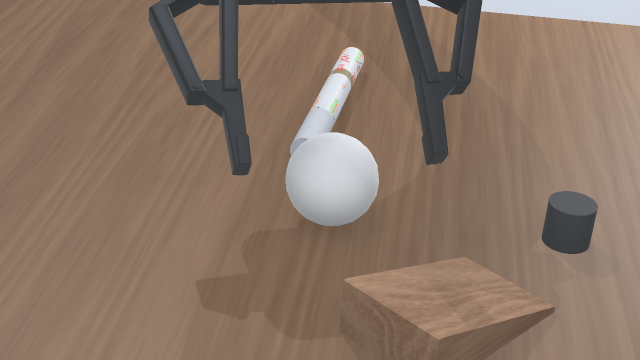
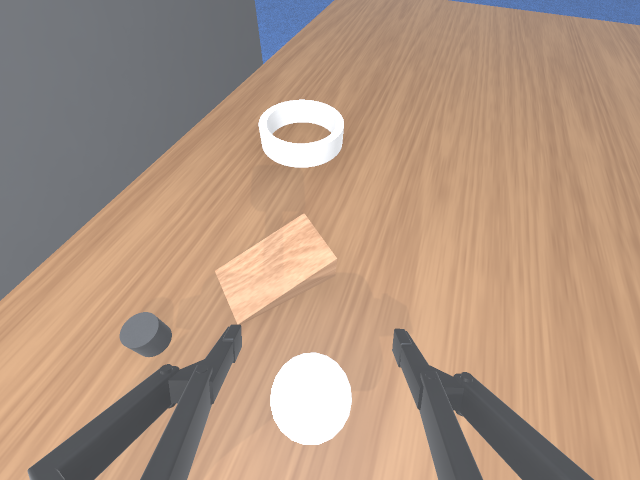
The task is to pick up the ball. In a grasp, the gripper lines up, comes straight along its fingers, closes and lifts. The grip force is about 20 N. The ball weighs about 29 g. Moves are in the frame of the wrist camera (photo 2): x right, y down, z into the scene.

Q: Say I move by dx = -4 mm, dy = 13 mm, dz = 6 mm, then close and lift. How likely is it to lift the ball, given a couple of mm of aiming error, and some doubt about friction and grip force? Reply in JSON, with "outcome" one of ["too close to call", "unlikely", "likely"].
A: {"outcome": "too close to call"}

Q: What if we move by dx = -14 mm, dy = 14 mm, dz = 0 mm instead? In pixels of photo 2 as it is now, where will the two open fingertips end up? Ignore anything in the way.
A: (216, 360) and (367, 364)
